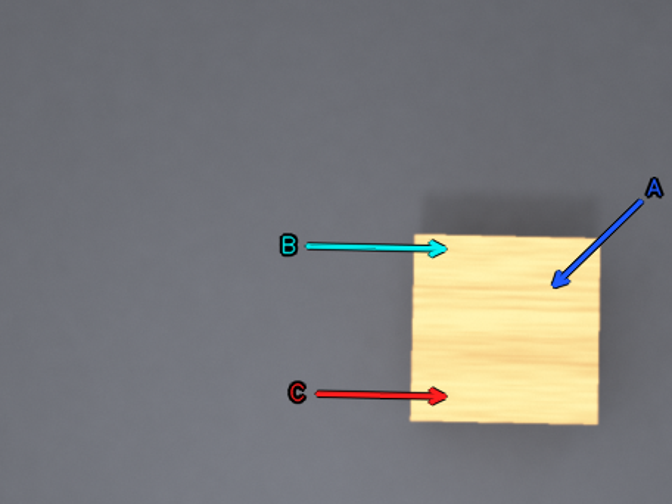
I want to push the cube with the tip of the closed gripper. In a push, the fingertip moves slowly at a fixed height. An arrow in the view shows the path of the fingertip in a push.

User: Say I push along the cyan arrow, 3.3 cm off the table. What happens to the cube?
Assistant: It slides, and turns clockwise by about 20° (seen from above).
